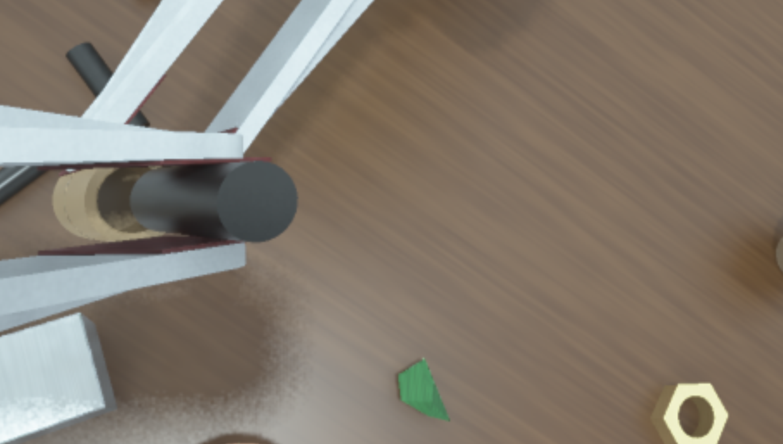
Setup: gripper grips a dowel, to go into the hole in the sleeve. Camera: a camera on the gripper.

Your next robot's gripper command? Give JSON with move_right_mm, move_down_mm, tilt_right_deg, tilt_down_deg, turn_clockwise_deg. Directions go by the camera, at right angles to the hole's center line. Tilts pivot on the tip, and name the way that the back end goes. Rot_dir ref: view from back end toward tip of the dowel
{"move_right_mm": -0.2, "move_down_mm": 0.0, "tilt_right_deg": 0, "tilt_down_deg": 0, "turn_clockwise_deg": 0}
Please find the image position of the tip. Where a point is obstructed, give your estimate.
(165, 199)
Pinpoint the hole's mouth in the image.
(135, 198)
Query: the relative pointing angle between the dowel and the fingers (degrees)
60°
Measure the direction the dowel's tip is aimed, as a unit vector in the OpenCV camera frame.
[-0.66, 0.07, 0.75]
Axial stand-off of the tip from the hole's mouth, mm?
Can't tell exactly when looking along the axis: probably 5 to 24 mm. A look from the side would settle it.
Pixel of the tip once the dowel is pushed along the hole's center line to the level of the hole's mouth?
(136, 198)
